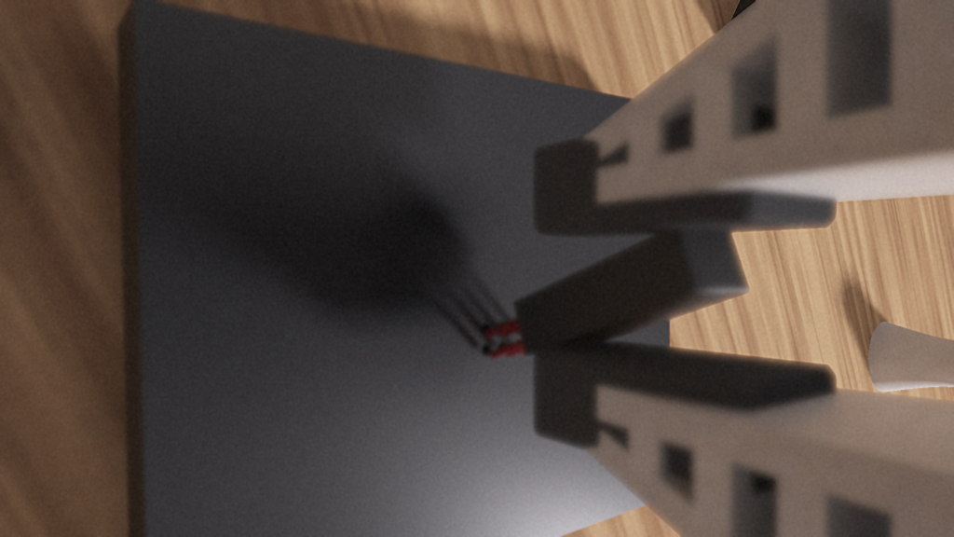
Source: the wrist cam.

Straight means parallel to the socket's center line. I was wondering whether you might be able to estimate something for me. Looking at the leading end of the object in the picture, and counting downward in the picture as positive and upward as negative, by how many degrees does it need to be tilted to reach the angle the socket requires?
-19°

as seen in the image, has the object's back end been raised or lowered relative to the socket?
it's been raised.

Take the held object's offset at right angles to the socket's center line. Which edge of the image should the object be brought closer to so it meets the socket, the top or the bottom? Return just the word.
top
